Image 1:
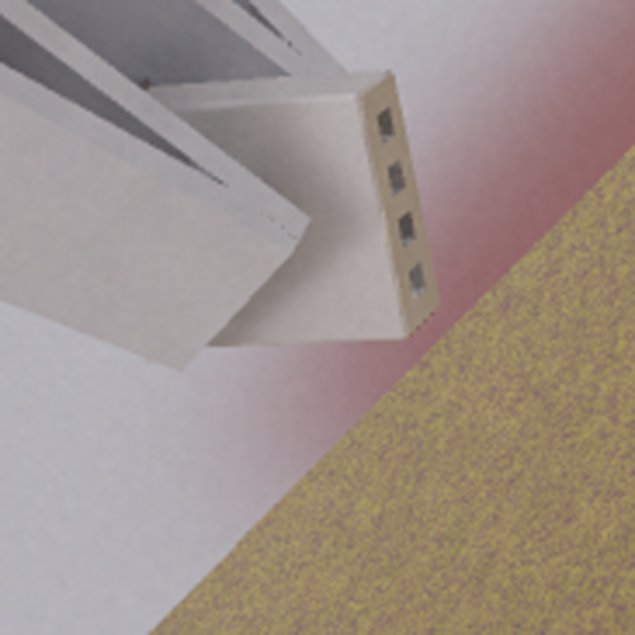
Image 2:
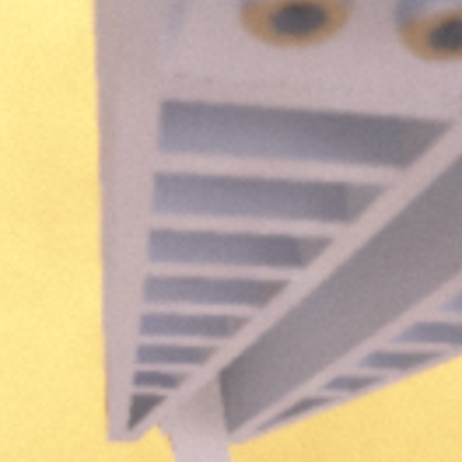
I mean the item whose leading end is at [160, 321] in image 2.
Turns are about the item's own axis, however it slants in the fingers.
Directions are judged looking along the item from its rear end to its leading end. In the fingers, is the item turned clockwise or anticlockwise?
anticlockwise
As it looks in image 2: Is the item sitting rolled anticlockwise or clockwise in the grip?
anticlockwise
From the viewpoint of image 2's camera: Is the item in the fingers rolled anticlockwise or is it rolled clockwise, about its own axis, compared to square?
anticlockwise
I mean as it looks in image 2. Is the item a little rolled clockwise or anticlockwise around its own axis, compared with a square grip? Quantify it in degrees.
anticlockwise, 18 degrees
